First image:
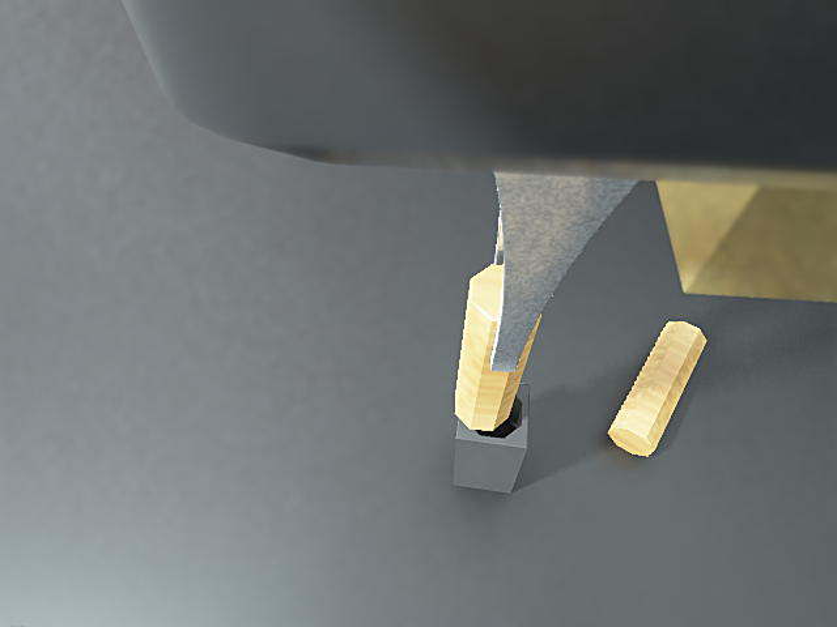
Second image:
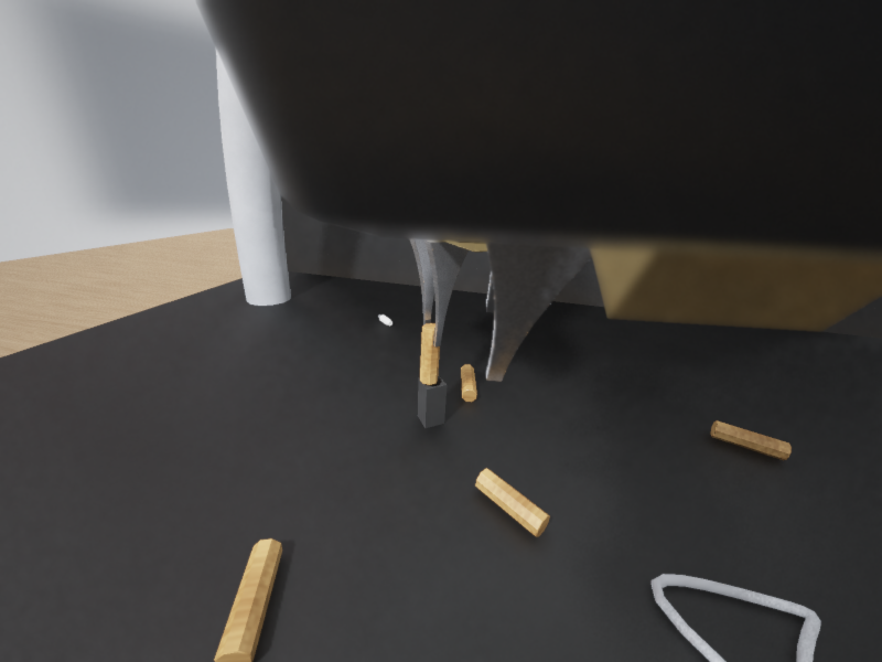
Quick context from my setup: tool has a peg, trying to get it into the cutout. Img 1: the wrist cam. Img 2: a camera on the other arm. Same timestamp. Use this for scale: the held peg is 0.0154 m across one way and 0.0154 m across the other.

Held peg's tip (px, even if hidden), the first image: [481, 406]
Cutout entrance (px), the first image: [494, 410]
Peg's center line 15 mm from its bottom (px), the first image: [487, 380]
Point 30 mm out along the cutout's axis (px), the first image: [504, 359]
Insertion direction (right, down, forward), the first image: [0.04, 0.57, 0.82]
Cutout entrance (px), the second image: [432, 381]
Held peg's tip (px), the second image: [428, 380]
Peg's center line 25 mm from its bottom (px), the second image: [430, 356]
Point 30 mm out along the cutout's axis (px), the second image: [433, 352]
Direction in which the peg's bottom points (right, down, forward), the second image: [-0.06, 0.93, 0.36]
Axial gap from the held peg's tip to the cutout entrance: 1.5 mm
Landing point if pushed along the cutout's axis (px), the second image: [428, 381]
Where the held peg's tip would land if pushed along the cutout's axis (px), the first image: [481, 408]

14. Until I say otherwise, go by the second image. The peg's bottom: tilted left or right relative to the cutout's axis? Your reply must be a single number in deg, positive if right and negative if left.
-1

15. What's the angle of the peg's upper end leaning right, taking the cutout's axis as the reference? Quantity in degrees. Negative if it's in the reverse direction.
1

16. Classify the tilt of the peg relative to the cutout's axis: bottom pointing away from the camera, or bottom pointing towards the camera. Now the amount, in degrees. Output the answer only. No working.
3° towards

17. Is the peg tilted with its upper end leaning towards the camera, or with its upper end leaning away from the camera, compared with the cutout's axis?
Away

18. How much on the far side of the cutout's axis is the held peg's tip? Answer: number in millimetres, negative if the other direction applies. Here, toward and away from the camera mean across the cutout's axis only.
-1.5

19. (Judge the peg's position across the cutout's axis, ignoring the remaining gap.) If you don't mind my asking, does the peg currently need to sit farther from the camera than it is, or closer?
farther

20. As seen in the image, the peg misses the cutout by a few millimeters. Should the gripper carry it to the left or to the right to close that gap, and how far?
To the right, 3.5 mm

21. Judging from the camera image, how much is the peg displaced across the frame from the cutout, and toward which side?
3.5 mm toward the left

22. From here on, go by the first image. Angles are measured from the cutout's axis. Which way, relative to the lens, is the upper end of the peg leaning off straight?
Away from the lens

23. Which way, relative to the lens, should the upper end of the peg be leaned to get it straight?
Toward the lens

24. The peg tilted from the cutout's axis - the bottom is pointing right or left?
Left

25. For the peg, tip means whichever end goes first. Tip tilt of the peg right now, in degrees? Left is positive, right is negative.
+2°
